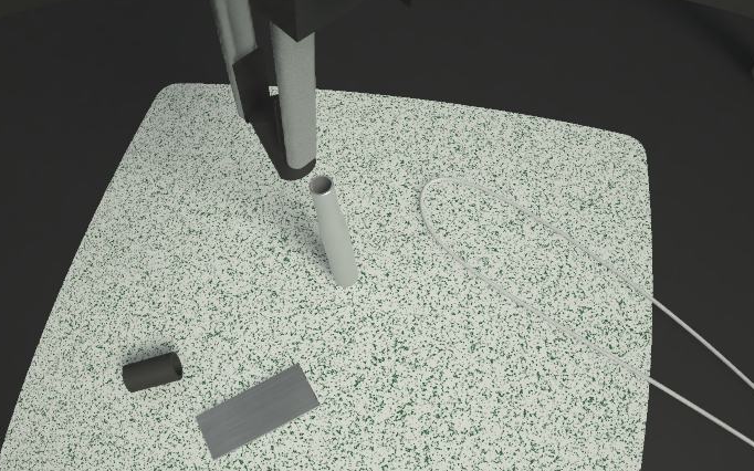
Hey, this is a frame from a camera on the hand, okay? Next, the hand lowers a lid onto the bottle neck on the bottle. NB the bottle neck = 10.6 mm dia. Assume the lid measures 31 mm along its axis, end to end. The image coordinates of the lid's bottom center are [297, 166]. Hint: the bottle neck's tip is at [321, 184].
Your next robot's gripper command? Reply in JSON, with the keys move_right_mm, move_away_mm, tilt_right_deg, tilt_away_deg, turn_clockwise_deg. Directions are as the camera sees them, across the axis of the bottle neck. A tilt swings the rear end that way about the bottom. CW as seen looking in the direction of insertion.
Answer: {"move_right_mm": 7.2, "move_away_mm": -3.3, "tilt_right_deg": 7, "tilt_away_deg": -12, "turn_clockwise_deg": 0}
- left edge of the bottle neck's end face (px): [309, 188]
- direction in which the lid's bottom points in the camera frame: [0.31, 0.54, 0.78]
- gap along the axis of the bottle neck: 1.20 cm
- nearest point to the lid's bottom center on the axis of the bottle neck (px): [316, 167]
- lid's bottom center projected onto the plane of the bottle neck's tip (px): [302, 183]
